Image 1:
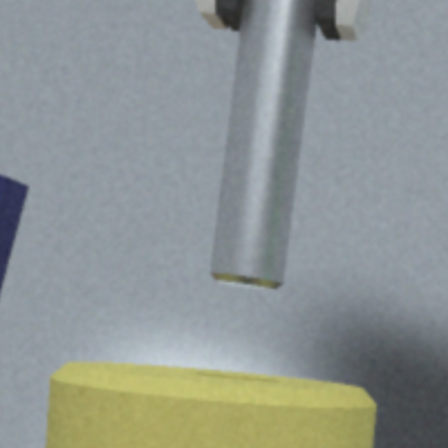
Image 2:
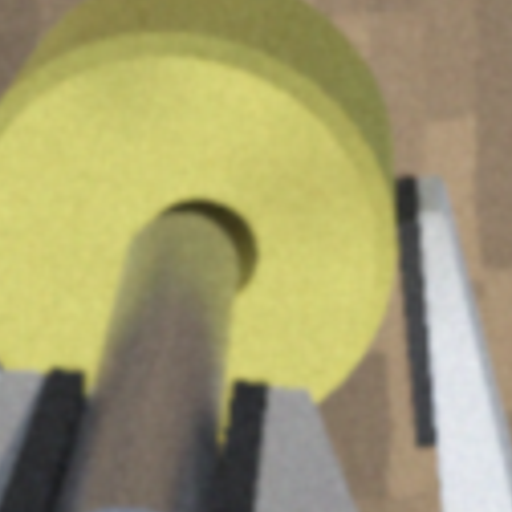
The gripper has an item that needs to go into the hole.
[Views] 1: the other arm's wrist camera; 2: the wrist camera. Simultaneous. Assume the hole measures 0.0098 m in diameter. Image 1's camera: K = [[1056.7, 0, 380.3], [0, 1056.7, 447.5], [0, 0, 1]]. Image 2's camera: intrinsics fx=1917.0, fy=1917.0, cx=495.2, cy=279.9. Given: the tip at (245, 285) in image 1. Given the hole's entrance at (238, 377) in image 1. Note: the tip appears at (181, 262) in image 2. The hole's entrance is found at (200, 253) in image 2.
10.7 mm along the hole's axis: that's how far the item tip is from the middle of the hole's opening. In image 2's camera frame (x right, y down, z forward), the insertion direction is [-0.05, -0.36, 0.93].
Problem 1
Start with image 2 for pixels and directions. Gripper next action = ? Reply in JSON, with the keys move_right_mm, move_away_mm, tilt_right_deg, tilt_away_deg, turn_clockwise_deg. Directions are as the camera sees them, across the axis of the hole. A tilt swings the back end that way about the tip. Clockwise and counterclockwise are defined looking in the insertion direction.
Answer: {"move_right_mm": 1.3, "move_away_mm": 2.9, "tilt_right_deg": -2, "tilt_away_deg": 2, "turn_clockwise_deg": 0}
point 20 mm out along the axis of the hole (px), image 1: (252, 202)
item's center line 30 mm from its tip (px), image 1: (278, 25)
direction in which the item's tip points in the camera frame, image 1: [-0.14, 0.99, 0.08]
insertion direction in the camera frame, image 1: [-0.10, 0.99, 0.10]
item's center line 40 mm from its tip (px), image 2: (141, 492)
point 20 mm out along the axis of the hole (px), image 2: (176, 347)
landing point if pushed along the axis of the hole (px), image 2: (194, 217)
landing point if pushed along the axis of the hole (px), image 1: (238, 376)
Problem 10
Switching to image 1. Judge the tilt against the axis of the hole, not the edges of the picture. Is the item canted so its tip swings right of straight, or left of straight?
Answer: Left
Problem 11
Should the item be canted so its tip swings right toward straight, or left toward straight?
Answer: Right
